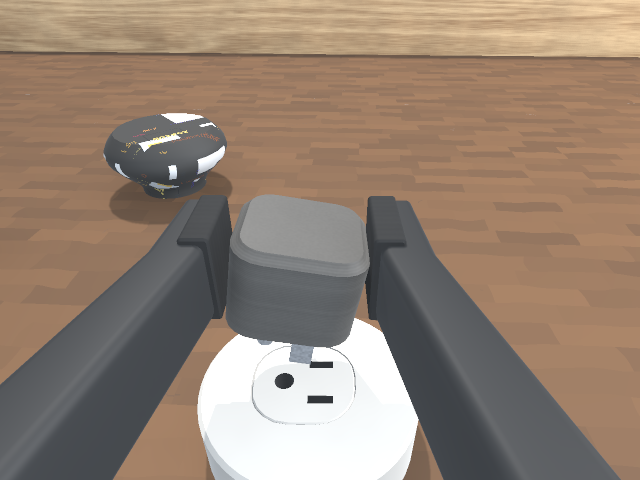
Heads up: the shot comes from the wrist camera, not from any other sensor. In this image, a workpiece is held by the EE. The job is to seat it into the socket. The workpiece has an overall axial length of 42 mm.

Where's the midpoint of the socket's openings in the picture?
[303, 381]
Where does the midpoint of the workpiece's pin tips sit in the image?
[284, 343]
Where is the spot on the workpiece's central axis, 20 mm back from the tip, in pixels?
[292, 293]
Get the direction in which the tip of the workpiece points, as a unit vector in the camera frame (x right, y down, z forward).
[-0.17, 0.82, 0.54]
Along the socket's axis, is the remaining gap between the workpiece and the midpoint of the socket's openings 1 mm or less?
no
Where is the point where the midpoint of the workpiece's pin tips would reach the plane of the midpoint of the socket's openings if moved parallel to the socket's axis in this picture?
[285, 363]
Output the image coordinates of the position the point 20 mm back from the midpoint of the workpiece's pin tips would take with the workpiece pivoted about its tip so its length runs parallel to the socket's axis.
[280, 293]
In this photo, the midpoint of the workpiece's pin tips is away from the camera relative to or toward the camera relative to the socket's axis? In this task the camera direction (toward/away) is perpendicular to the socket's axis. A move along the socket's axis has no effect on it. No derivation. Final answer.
away
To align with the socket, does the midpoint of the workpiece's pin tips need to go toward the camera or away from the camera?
toward
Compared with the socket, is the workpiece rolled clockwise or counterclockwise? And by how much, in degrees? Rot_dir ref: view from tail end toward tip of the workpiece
0 deg
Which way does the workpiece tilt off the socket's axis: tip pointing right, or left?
left
